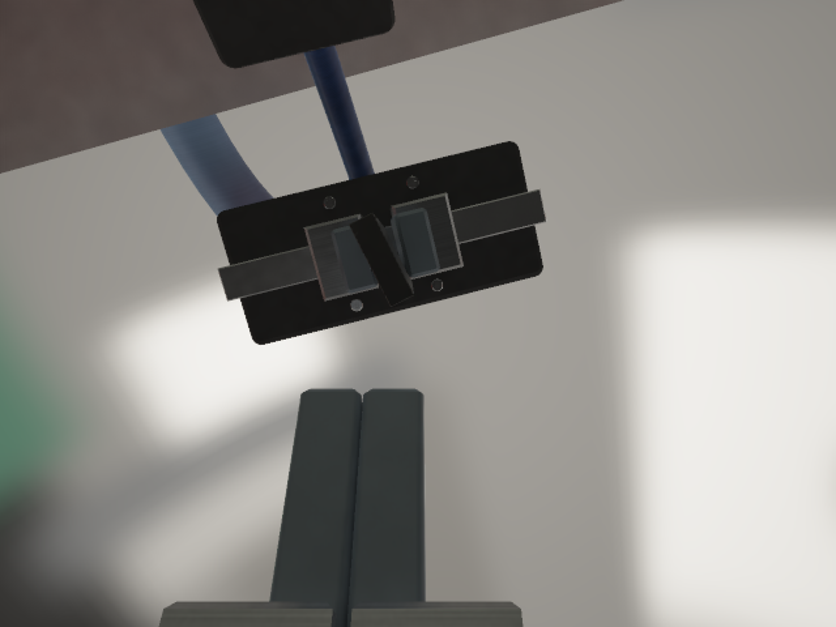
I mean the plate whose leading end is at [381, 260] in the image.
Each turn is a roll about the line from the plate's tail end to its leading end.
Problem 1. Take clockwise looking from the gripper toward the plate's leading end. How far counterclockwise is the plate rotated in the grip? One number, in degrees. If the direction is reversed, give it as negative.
-13
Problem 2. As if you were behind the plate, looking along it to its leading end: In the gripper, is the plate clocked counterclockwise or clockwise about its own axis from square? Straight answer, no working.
Clockwise
